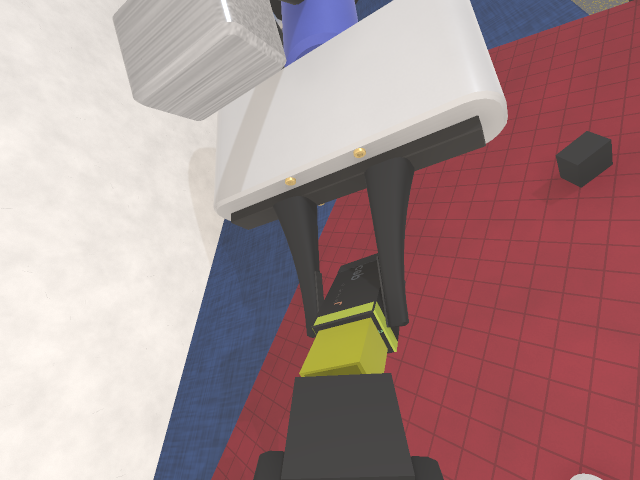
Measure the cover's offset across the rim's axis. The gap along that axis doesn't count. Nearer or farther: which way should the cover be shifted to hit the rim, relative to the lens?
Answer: Farther
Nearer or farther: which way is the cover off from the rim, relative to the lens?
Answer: Nearer
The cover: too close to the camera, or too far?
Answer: Too close
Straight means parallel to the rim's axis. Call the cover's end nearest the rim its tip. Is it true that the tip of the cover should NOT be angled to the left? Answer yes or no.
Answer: yes
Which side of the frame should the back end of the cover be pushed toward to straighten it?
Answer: Left
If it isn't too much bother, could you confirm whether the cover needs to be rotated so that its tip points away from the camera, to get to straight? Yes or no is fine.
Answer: No
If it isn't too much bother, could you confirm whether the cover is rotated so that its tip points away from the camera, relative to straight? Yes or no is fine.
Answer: Yes
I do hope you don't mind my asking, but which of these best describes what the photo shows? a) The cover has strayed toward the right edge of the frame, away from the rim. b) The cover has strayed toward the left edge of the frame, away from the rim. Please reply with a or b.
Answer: a
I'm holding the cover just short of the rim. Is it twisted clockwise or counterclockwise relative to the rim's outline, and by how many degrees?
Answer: Clockwise, 23.3 degrees.
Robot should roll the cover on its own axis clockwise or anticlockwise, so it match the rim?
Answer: anticlockwise
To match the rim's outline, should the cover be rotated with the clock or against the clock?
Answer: against
